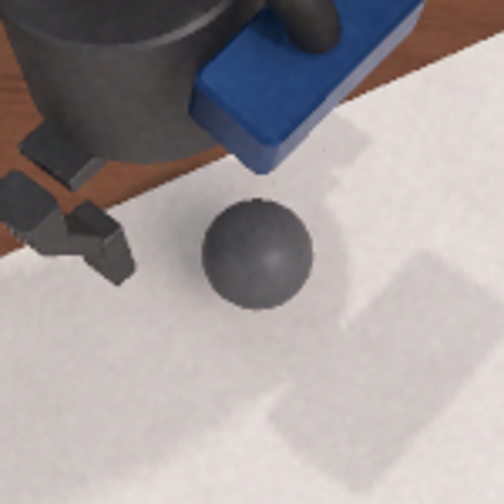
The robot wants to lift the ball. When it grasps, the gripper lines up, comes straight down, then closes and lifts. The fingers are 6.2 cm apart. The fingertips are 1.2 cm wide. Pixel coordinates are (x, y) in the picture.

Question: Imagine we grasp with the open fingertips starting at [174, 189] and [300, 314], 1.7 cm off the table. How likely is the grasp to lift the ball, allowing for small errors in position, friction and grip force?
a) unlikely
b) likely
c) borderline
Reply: b
